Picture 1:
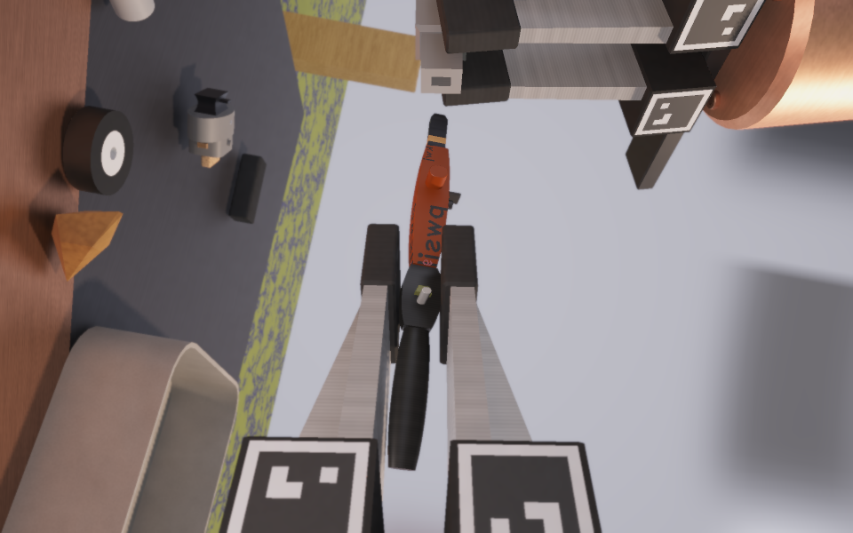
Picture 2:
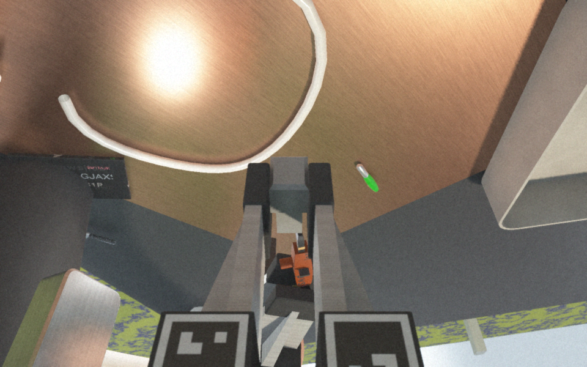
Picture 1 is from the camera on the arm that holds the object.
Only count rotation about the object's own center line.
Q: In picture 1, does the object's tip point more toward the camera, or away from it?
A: away
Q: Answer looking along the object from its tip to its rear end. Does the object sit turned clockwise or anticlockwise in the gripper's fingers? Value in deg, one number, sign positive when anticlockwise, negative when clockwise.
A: 10
